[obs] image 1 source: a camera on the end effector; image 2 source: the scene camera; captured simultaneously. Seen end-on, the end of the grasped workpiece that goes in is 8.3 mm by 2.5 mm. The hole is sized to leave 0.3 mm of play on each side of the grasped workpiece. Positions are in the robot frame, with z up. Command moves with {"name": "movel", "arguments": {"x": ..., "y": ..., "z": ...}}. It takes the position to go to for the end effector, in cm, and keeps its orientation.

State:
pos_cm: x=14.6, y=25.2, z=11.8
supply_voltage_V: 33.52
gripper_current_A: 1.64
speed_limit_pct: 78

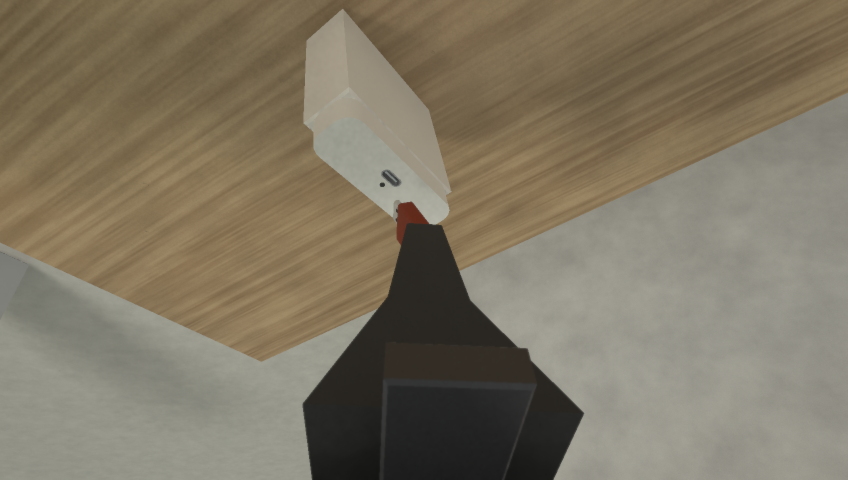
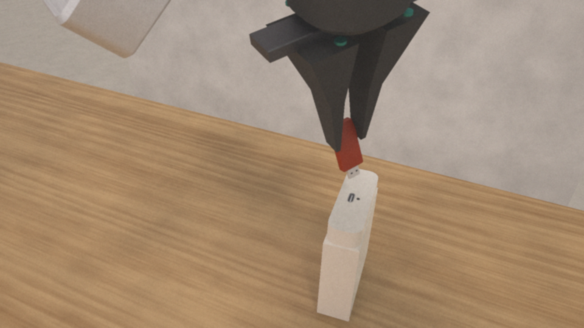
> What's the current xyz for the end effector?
x=14.6, y=25.2, z=11.8
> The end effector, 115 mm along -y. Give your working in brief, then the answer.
Now at x=14.6, y=25.2, z=11.8
Move by x=0.0, y=-11.5, z=0.0
x: 14.6 + 0.0 = 14.6
y: 25.2 - 11.5 = 13.7
z: 11.8 + 0.0 = 11.8
=> {"name": "movel", "arguments": {"x": 14.6, "y": 13.7, "z": 11.8}}
